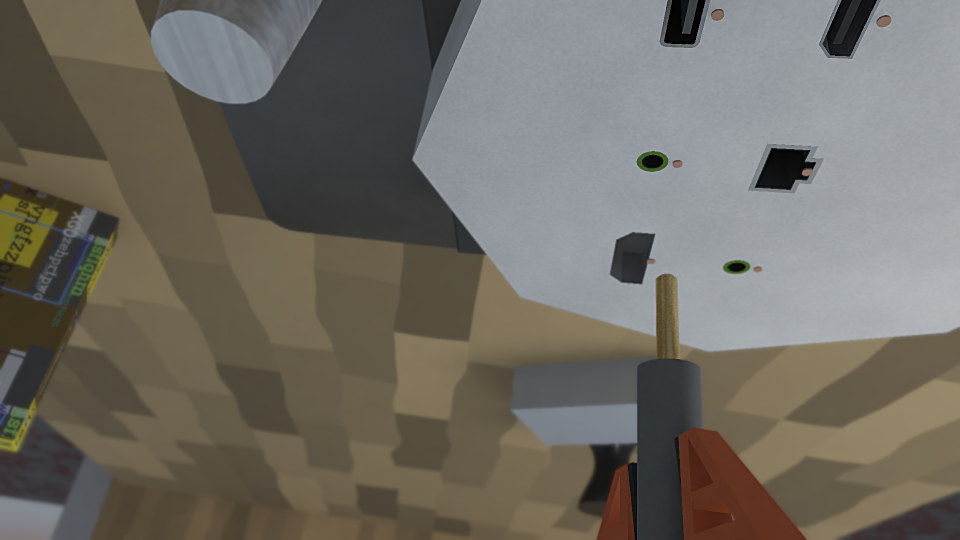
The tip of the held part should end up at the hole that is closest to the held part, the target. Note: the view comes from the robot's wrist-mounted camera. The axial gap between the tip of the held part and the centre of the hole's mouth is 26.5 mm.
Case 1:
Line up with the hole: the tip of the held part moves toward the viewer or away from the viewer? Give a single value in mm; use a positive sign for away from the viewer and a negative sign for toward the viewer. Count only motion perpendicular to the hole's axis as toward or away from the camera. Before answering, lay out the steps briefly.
Tip at (666, 276), hole at (652, 161)
Gap along the axis ≈ 26.5 mm
Pushed straight in, it lands at (665, 166)
Its miss has a component of 5.7 px away from the viewer
Scale that way ≈ 3.22 px/mm
Offset = 5.7 / 3.22 = 1.8 mm
=> -1.8
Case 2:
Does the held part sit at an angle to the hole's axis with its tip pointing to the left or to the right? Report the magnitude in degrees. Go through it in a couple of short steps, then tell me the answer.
Tip at (666, 276)
30 mm back along its center line: (669, 437)
If it were straight, that would be at (667, 432)
The difference has a component of 2.1 px to the right
At about 6.25 px/mm, that's 2.1 / 6.25 = 0.3 mm
Its tail end leans asin(0.3 / 30) = 1° that way, so its tip points to the left
=> Left, 1°
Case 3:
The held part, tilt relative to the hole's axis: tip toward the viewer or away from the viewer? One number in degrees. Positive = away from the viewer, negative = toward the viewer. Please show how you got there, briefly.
Tip at (666, 276)
30 mm back along its center line: (669, 437)
If it were straight, that would be at (667, 432)
The difference has a component of 5.9 px away from the viewer
At about 2.12 px/mm, that's 5.9 / 2.12 = 2.8 mm
Its tail end leans asin(2.8 / 30) = 5° that way, so its tip points toward the viewer
=> -5
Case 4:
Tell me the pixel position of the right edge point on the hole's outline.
(663, 161)
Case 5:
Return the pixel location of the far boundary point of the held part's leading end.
(666, 280)
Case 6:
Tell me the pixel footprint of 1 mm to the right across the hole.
5.1
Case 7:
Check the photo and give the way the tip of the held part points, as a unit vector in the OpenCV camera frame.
[0.10, -0.89, 0.45]
